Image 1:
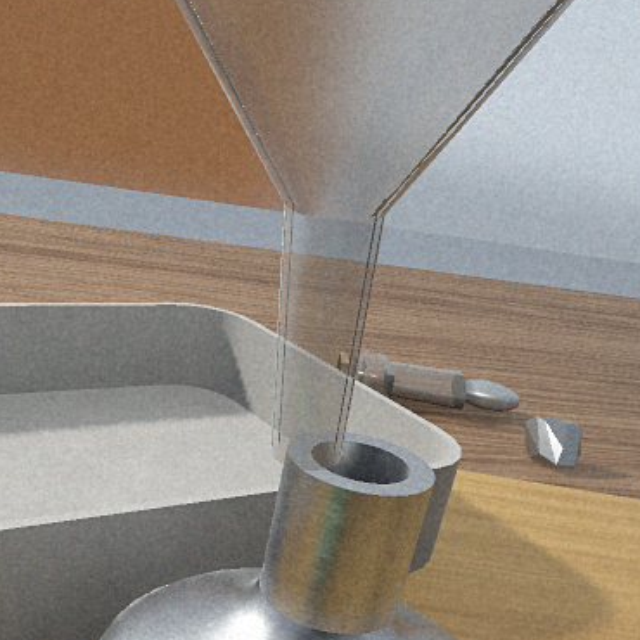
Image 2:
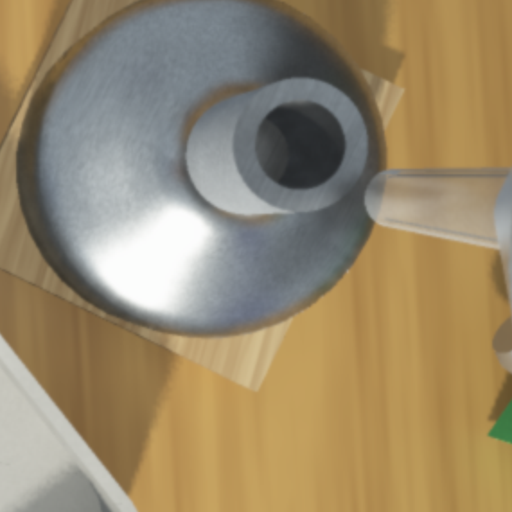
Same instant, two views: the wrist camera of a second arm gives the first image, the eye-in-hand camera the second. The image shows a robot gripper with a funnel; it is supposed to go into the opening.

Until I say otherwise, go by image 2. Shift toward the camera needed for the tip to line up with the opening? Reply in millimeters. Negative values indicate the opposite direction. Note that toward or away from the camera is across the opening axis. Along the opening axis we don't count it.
10
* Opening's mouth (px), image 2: (300, 144)
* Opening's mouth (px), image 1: (360, 461)
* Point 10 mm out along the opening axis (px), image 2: (332, 138)
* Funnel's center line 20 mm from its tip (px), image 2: (489, 206)
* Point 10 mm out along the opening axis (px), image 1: (378, 388)
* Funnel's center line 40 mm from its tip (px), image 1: (350, 76)
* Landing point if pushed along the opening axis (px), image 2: (377, 198)
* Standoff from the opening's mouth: 4 mm
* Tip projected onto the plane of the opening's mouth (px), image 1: (298, 485)
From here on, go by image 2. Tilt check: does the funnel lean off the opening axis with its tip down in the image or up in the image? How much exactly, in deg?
Up, 5°
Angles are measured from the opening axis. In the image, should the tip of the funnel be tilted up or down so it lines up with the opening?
down
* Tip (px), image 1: (305, 453)
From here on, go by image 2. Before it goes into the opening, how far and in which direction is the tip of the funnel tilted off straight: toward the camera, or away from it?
3° toward the camera
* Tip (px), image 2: (392, 198)
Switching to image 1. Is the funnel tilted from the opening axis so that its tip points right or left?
Right
